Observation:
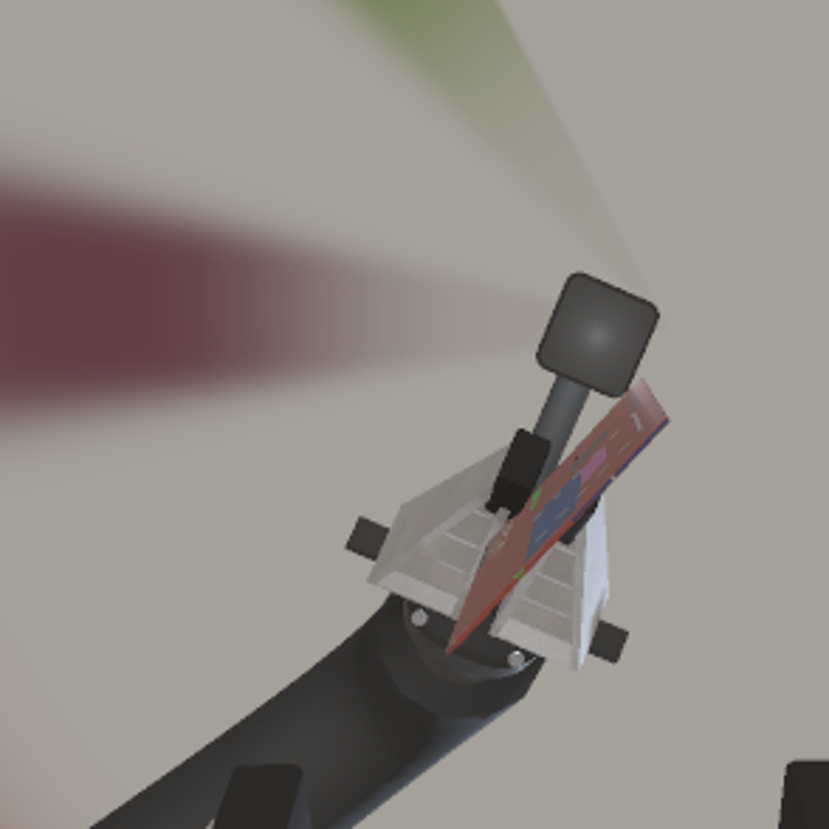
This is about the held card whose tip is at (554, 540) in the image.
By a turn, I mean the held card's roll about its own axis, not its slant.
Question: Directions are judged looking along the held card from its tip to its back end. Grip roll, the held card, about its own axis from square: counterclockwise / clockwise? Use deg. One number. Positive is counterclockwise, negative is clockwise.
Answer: -19

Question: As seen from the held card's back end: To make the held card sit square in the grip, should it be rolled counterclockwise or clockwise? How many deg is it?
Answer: 19 deg clockwise

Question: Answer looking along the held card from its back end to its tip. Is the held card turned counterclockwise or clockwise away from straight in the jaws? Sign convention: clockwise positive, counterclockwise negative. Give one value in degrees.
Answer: -19
